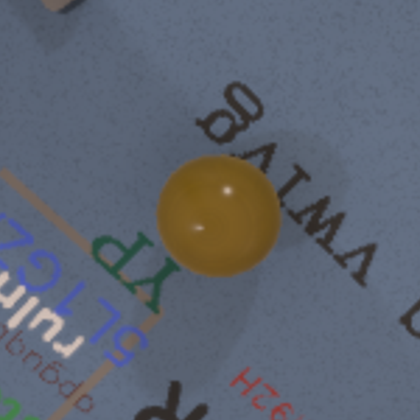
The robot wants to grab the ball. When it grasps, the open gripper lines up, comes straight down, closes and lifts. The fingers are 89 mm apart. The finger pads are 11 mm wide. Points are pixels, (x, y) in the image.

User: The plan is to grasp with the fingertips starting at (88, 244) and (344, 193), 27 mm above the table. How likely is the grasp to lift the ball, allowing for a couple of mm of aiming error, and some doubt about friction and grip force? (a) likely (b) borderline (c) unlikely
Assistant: b
